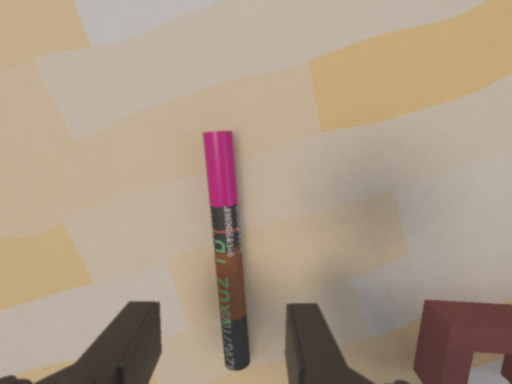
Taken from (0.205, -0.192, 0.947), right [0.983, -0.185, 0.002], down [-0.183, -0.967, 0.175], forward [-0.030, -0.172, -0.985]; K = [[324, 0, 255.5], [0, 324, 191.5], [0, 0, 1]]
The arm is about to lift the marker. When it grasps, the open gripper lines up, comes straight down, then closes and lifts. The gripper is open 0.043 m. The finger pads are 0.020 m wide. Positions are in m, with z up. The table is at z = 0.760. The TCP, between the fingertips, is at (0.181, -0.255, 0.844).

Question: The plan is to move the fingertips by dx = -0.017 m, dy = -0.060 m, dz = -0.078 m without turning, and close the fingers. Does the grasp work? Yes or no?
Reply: Yes
